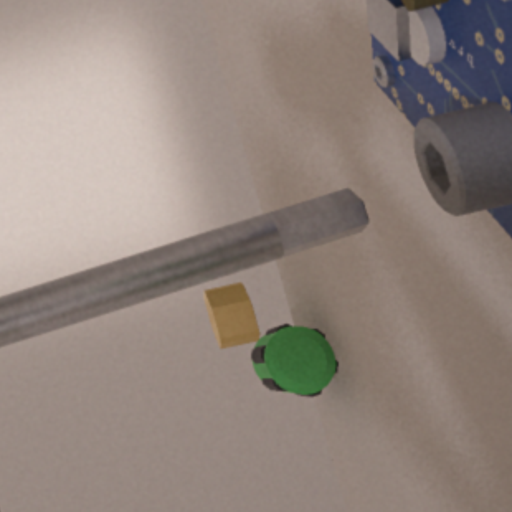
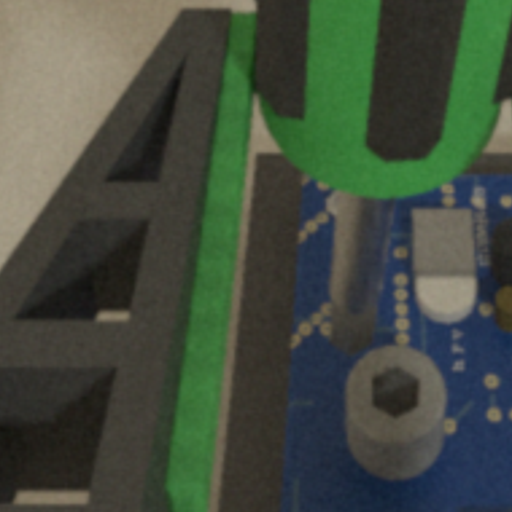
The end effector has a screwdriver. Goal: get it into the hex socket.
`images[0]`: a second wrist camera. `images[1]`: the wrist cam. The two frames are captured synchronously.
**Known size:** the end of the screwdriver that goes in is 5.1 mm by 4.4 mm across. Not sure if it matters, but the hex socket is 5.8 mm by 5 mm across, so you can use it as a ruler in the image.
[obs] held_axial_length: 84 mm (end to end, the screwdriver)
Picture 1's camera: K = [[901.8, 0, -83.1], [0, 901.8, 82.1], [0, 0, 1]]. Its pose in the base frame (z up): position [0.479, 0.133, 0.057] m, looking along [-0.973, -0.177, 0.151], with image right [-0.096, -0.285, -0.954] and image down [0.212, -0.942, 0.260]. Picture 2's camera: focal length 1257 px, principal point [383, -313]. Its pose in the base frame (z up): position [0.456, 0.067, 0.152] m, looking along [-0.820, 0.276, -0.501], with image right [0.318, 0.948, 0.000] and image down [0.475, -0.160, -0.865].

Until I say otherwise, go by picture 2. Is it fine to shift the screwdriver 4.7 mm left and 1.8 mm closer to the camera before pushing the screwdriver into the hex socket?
Not yet. That move goes the wrong way. Swing the screwdriver's rear end 4 degrees left and 10 degrees farther from the camera, pivoting on its tip. Move the screwdriver 4.7 mm right and 1.8 mm closer to the camera. Then guide it straight in.
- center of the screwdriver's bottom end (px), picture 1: [357, 209]
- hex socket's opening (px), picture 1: [435, 167]
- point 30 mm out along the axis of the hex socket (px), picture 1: [150, 235]
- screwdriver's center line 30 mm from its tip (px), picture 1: [97, 291]
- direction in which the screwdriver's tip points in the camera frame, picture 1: [0.96, -0.29, 0.04]
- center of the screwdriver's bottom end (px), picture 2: [350, 332]
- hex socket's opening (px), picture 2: [395, 390]
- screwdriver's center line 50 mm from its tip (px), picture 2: [382, 58]
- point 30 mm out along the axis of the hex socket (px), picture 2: [397, 203]
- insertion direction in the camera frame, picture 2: [0.00, 0.87, 0.50]
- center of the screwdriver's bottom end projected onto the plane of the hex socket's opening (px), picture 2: [351, 375]
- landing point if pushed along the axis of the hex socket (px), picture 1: [428, 192]
